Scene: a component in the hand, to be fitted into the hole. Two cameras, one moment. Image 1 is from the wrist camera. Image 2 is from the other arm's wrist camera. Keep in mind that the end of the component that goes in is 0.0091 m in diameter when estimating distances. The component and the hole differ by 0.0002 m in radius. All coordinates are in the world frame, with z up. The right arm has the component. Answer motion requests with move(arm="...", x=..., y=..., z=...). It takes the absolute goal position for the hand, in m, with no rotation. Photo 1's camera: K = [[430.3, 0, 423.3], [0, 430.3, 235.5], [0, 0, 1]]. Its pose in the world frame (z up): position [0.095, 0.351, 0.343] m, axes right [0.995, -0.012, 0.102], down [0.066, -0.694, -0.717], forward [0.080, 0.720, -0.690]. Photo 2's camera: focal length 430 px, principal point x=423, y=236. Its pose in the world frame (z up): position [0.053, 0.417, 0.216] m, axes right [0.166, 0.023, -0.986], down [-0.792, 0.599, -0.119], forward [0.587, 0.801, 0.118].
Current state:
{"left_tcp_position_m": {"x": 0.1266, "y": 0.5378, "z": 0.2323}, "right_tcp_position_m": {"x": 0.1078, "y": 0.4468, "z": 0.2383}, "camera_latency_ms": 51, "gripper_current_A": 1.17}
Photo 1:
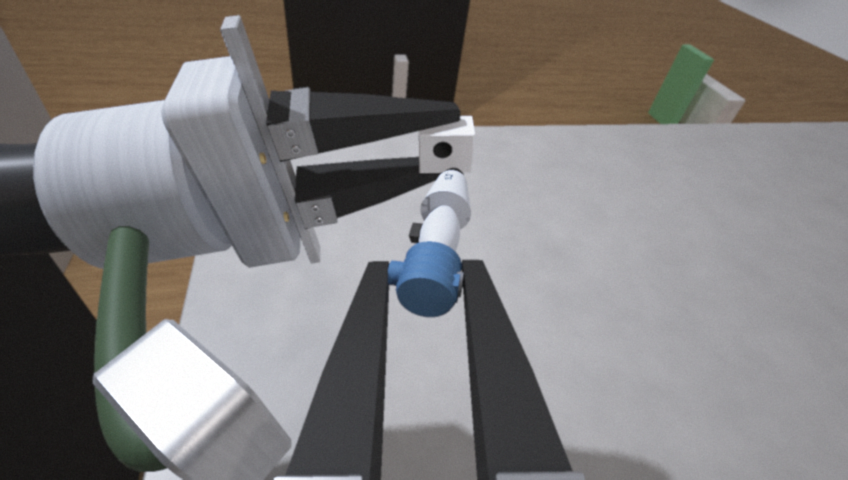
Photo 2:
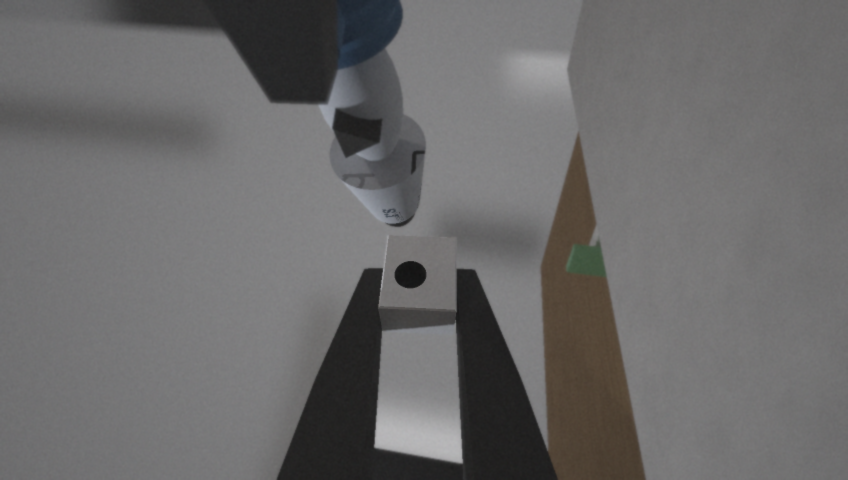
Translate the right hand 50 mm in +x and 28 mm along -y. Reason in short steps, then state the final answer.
Now at {"x": 0.1078, "y": 0.4468, "z": 0.2383}
Move by {"x": 0.0500, "y": -0.0280, "z": 0.0000}
x: 0.1078 + 0.0500 = 0.1578
y: 0.4468 - 0.0280 = 0.4188
z: 0.2383 + 0.0000 = 0.2383
=> move(arm="right", x=0.1578, y=0.4188, z=0.2383)

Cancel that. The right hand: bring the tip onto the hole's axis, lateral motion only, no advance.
move(arm="right", x=0.1040, y=0.4469, z=0.2351)
